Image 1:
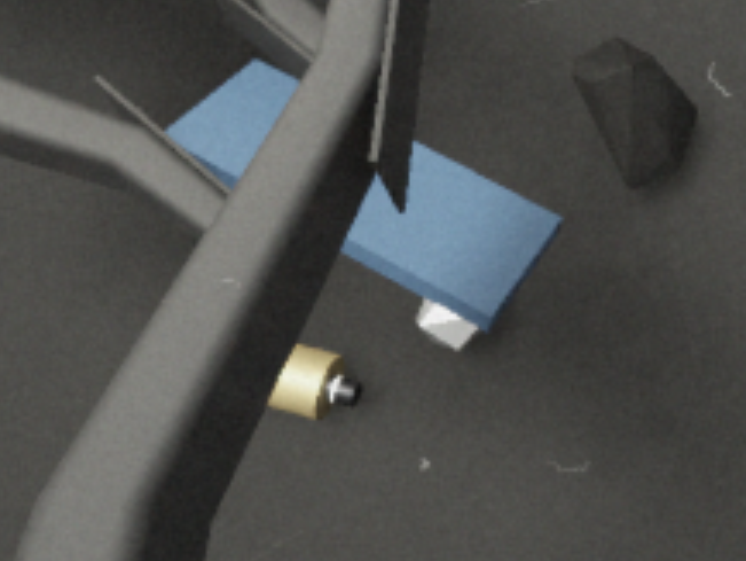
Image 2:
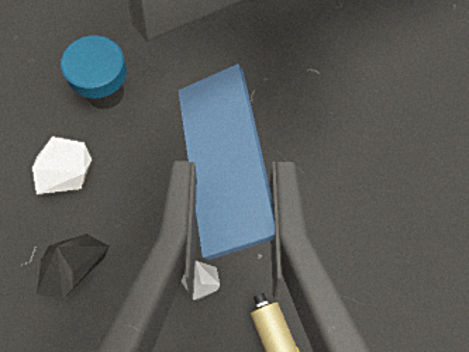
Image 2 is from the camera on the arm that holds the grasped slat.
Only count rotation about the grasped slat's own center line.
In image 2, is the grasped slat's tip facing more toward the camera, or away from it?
away

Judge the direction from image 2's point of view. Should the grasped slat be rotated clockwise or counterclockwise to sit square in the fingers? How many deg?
clockwise, 24.5°

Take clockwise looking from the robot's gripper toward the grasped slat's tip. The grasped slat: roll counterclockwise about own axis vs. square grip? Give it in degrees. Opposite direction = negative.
24.5

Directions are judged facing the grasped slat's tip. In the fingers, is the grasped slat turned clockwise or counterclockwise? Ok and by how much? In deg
clockwise, 24.5°

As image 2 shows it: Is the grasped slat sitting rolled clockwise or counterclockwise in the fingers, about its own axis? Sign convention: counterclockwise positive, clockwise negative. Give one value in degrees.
24.5
